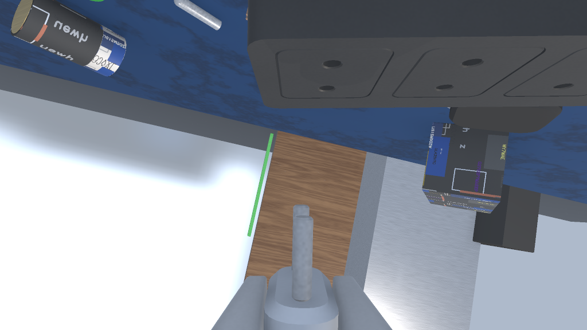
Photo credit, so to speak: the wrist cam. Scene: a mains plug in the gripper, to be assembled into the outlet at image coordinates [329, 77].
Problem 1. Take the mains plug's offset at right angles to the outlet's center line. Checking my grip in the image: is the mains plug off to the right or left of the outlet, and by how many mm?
Left, 8 mm
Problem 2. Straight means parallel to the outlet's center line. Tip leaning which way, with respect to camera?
Toward the camera.
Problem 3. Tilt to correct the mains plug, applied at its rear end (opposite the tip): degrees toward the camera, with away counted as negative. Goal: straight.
9°
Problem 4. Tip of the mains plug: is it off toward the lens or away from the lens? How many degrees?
Toward the lens, 9°
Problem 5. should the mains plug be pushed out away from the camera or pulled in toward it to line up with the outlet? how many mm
pushed out away from the camera, 14 mm
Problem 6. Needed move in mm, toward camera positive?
-14 mm
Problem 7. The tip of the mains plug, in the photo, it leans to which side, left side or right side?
right
